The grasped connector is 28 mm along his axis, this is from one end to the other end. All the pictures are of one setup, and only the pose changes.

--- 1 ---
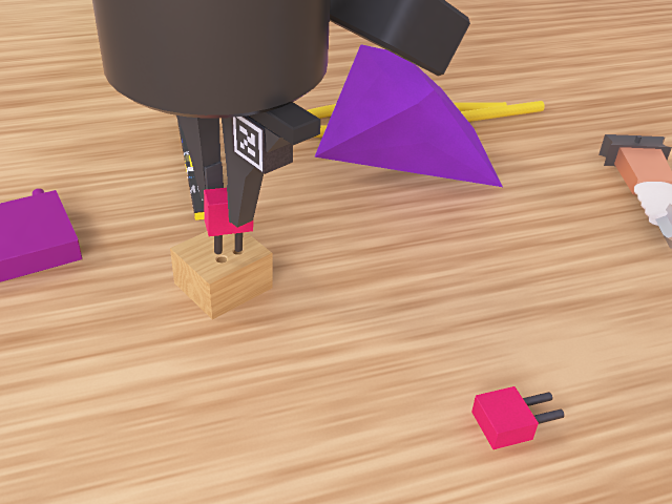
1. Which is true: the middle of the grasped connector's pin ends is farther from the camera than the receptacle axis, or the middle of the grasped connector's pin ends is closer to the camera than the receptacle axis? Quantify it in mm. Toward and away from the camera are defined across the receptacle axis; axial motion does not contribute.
closer, 2.6 mm
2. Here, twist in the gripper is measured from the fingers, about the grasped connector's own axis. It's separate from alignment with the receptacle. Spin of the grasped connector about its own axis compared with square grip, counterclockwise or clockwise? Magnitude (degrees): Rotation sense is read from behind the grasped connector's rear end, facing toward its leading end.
clockwise, 24 degrees
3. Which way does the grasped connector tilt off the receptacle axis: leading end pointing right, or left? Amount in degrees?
left, 3 degrees
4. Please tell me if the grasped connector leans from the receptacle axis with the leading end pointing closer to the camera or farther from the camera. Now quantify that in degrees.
farther, 5 degrees
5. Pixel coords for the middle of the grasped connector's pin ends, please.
[228, 250]
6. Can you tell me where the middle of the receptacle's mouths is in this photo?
[230, 254]

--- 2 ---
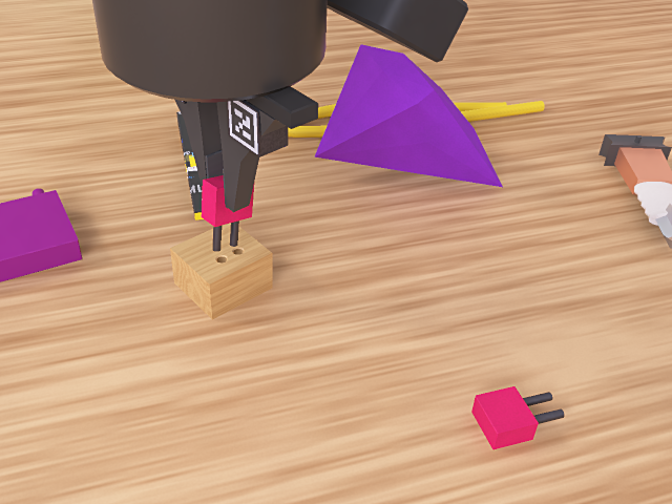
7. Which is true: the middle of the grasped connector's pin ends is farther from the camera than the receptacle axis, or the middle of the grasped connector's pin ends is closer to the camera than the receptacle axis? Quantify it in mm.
closer, 5.2 mm
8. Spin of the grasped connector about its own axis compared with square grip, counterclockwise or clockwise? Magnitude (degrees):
clockwise, 1 degree
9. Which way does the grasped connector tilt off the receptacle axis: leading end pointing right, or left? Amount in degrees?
left, 6 degrees
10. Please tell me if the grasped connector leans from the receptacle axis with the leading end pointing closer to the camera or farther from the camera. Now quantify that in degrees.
closer, 10 degrees
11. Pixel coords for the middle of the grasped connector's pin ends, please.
[225, 247]
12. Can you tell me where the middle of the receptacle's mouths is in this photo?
[230, 254]

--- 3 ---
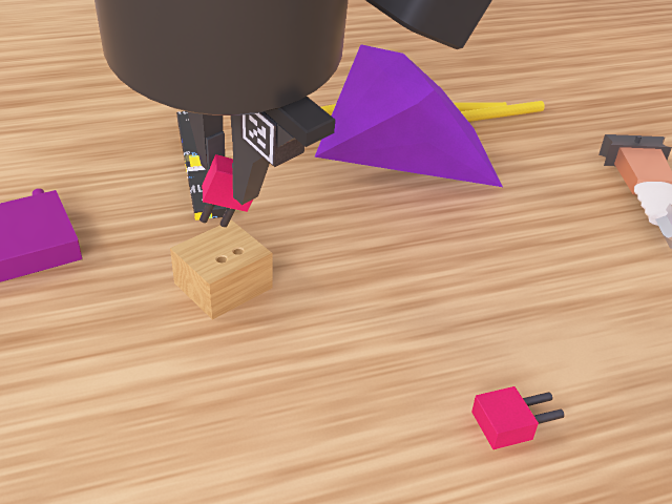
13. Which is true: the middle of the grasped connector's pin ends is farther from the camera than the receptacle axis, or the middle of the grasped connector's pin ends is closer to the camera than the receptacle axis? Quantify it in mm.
closer, 3.6 mm
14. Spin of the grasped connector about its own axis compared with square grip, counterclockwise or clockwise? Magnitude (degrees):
clockwise, 32 degrees
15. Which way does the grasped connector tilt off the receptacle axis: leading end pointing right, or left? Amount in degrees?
left, 21 degrees
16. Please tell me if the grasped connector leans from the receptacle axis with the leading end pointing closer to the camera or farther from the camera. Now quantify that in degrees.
farther, 8 degrees
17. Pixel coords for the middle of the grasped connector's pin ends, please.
[213, 222]
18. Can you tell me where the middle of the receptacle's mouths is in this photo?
[230, 254]
